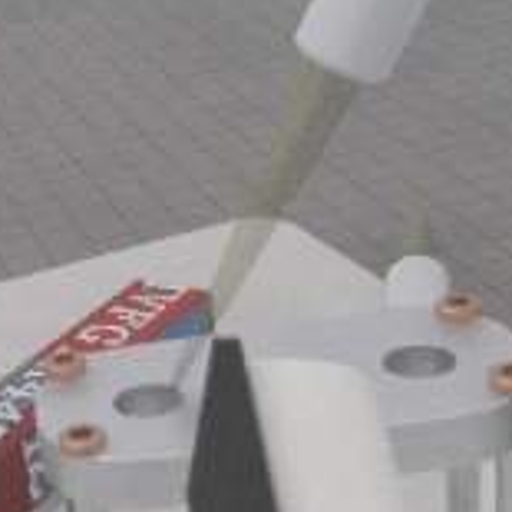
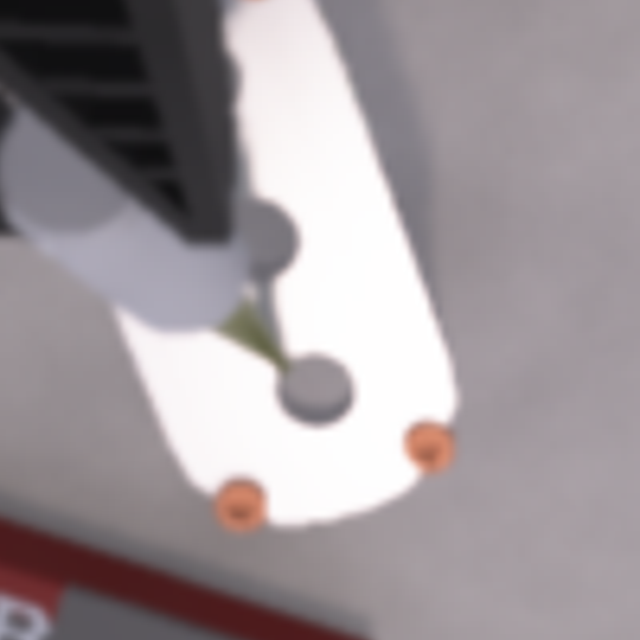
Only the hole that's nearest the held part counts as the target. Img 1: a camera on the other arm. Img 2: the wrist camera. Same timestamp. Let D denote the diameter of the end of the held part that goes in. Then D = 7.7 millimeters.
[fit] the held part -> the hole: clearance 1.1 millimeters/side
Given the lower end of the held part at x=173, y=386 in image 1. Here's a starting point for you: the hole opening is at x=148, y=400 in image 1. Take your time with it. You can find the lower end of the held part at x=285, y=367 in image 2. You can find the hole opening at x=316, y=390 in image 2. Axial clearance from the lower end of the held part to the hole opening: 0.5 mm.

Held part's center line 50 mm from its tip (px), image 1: x=339, y=61
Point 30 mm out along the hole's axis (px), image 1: x=126, y=198
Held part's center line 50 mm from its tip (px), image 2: x=182, y=269
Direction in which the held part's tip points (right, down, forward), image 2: [0.01, 0.08, 1.00]
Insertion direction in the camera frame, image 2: [-0.13, -0.42, 0.90]
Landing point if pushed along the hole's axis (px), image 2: x=285, y=365
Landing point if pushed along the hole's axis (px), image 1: x=174, y=389
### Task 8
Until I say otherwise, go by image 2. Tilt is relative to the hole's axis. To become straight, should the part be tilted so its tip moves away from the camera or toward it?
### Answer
It should be tilted so its tip moves toward the camera.
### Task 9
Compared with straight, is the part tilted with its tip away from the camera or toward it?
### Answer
It's tilted with its tip away from the camera.
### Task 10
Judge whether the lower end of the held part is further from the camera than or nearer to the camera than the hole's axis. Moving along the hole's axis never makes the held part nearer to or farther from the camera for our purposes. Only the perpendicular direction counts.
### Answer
Nearer
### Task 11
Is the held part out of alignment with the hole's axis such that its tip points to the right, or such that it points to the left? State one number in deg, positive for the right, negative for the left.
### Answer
11
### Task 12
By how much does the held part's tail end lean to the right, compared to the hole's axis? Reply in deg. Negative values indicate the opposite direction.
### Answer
-11
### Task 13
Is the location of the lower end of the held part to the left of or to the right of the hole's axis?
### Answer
Left
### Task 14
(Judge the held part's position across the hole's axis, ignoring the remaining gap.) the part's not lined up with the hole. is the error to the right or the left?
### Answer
to the left
